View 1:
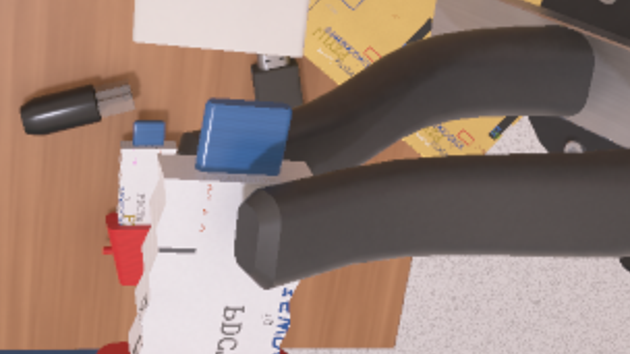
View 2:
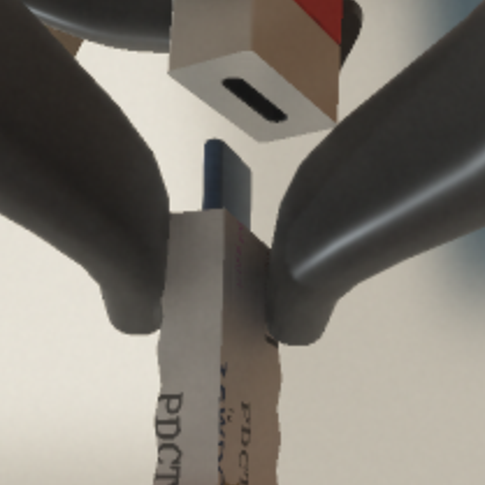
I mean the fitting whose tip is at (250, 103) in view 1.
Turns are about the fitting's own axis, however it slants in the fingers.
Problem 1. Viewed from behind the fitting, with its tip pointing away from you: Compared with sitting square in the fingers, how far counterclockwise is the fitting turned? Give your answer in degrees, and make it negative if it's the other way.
21
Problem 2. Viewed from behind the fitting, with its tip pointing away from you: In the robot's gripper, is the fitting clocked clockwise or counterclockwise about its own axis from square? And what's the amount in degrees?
21 degrees counterclockwise
